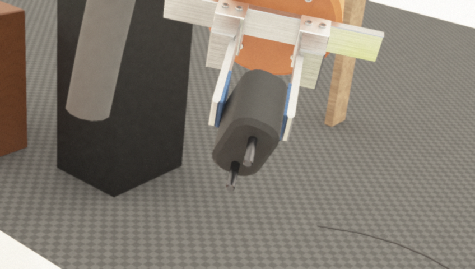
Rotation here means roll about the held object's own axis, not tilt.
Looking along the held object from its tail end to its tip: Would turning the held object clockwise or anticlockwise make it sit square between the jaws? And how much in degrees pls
17.3 deg clockwise
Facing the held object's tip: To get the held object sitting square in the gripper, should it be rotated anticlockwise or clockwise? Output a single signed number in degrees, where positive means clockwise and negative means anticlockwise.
-17.3
